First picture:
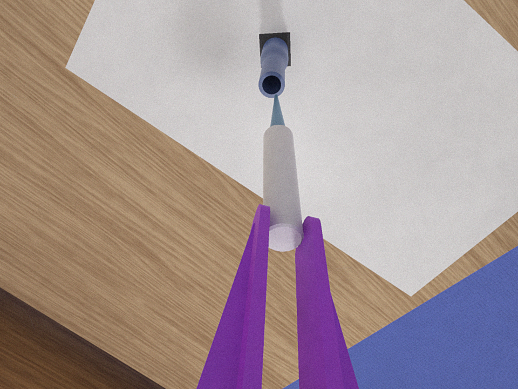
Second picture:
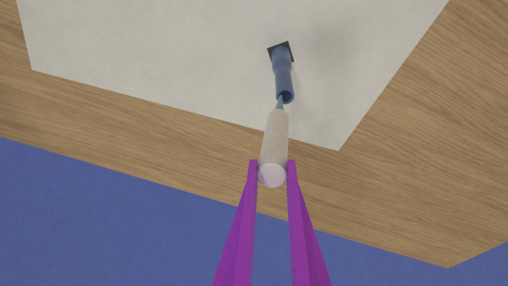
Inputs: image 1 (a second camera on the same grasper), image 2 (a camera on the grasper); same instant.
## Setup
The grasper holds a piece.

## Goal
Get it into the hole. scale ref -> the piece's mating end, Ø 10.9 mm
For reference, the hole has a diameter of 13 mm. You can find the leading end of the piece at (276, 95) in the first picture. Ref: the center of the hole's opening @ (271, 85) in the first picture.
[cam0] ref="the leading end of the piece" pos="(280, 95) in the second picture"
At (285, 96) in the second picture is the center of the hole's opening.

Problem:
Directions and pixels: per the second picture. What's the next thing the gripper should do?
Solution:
Swing the piece's back end 4° right and 9° away from the camera, pivoting on its tip. Move the piece 4.1 mm right and 4.7 mm away from the camera. Then push it straight in.

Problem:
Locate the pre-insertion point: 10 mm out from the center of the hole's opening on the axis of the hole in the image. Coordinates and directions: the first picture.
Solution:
(271, 89)

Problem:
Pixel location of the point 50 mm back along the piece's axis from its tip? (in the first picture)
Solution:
(278, 135)

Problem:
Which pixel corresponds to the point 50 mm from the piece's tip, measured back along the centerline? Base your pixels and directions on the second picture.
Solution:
(278, 117)

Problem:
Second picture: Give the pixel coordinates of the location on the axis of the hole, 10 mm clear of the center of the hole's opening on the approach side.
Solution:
(285, 101)

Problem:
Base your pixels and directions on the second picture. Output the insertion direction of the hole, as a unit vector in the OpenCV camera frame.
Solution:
[0.03, -0.62, 0.78]

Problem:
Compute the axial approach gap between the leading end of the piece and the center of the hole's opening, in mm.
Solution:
7.0 mm

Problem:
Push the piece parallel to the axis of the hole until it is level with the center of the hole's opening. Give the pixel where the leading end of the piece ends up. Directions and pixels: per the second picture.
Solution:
(280, 92)

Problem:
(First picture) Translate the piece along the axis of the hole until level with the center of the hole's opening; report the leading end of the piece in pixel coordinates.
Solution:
(276, 92)

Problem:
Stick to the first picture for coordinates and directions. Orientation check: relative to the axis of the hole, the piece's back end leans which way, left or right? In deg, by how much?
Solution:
right, 3°

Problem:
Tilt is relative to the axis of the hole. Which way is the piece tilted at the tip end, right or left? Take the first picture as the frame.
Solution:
Left
